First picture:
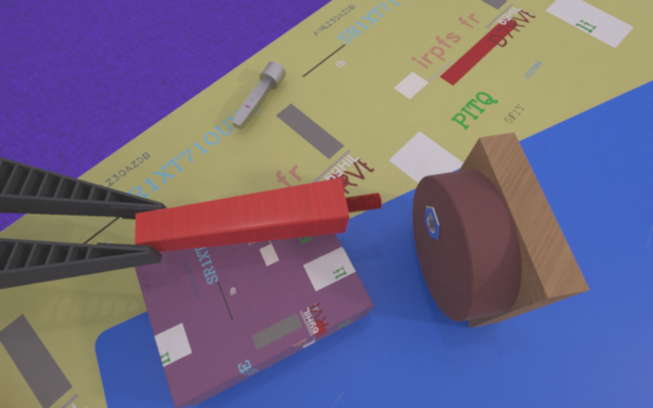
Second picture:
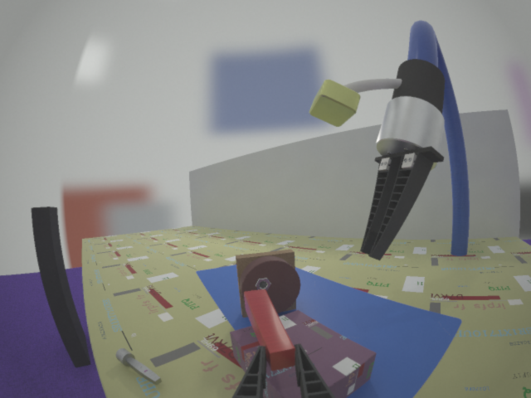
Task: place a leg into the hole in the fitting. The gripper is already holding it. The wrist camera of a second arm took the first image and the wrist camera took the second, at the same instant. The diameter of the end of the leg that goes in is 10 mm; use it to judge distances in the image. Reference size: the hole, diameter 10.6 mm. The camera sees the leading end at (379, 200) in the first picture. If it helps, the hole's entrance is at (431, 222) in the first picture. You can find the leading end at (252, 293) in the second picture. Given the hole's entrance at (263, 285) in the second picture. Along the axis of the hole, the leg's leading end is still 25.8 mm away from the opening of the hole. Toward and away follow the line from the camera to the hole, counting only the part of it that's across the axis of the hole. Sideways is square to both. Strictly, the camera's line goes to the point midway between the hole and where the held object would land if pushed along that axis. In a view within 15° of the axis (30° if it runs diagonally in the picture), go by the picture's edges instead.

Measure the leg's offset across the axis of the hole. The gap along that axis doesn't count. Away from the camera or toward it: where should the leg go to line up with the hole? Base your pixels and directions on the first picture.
Toward it
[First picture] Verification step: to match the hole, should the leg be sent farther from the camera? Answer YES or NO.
NO
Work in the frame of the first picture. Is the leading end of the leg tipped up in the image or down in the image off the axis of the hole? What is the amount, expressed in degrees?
Down, 1°
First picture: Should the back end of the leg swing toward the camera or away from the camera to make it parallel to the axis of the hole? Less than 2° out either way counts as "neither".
Away
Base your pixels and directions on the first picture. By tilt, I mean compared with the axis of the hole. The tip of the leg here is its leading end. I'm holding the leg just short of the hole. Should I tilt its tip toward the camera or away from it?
Toward the camera.
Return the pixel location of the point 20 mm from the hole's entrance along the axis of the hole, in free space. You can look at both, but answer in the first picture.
(396, 228)
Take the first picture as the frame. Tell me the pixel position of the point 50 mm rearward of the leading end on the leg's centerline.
(293, 212)
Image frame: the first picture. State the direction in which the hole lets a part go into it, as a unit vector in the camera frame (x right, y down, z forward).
[0.98, -0.16, 0.08]
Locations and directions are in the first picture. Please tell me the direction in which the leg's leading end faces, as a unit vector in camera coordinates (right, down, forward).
[0.98, -0.13, 0.13]
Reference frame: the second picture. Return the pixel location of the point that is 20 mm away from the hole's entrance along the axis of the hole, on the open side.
(266, 290)
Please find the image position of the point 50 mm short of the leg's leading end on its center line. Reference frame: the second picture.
(260, 311)
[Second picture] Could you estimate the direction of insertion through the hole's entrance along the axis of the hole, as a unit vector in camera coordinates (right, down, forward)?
[-0.21, 0.01, 0.98]
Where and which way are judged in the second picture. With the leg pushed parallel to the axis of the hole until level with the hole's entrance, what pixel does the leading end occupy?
(249, 285)
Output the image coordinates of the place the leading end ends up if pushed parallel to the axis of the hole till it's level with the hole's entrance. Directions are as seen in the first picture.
(422, 193)
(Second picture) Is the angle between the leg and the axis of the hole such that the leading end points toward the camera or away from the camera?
Away
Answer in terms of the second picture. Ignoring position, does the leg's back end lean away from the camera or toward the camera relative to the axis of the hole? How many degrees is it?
Toward, 3°
